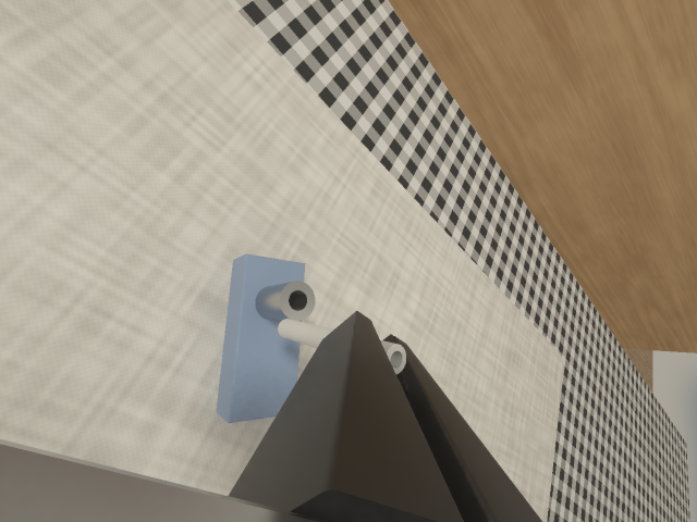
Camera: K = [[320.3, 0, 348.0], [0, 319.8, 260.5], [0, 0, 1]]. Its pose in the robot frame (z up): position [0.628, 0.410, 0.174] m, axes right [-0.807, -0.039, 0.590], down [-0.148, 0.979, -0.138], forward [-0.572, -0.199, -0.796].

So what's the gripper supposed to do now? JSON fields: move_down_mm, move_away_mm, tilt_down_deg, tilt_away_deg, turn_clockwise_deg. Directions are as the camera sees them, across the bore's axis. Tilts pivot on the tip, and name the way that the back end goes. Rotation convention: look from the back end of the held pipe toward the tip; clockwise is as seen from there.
{"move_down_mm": -11.1, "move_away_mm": 7.2, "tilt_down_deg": -6, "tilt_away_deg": -1, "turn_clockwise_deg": 0}

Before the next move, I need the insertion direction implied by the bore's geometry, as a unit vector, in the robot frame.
[0.00, 0.00, -1.00]

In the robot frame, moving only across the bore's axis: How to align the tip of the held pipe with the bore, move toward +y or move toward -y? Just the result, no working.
-y

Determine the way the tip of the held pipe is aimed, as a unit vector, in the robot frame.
[0.02, -0.10, -1.00]

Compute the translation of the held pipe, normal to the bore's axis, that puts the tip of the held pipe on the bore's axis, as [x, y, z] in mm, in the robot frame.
[-6.5, -11.6, 0.0]

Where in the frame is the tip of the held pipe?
(286, 328)

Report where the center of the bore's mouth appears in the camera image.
(298, 300)

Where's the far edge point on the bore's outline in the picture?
(307, 300)

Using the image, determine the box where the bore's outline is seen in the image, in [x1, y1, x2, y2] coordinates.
[288, 290, 307, 310]

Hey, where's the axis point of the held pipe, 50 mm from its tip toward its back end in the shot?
(368, 351)

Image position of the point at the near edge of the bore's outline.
(288, 300)

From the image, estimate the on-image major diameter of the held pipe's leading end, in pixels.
19 px

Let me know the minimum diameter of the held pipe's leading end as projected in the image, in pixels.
16 px

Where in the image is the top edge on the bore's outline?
(298, 290)

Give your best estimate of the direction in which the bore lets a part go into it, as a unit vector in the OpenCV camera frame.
[-0.59, 0.14, 0.80]

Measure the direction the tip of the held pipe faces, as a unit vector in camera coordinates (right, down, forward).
[-0.60, 0.04, 0.80]

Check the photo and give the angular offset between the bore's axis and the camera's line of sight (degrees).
27.4 degrees

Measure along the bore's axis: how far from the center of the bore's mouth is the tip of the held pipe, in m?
0.0043 m

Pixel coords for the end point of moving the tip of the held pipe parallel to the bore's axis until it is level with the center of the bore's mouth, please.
(281, 327)

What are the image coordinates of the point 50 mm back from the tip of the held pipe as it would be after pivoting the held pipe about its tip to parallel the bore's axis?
(366, 333)
